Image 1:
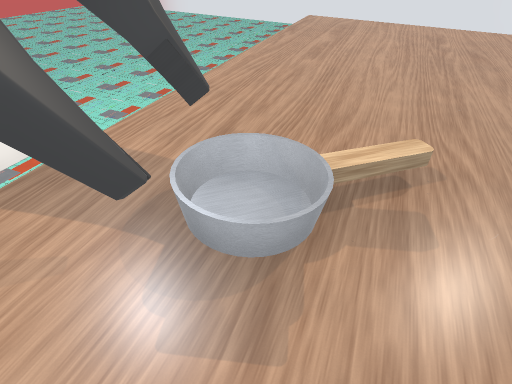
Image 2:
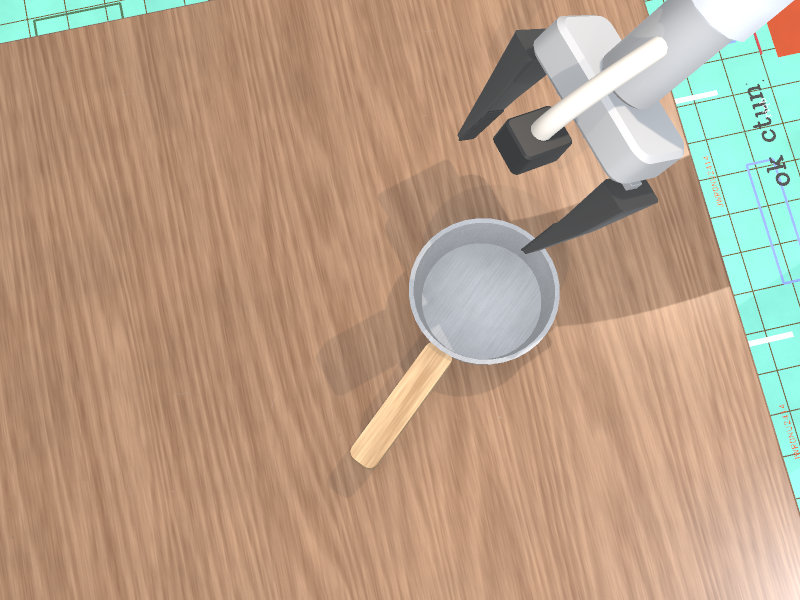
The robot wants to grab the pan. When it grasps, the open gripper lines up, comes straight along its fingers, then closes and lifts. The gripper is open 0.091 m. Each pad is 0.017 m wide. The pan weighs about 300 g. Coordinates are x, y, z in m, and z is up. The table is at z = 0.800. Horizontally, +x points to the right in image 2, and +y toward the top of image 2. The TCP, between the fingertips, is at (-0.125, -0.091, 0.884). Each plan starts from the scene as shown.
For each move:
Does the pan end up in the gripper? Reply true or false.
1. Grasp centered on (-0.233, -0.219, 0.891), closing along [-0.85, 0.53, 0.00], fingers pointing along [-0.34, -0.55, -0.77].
false
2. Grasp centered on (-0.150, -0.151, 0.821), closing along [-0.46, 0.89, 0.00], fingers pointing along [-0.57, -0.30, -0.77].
false
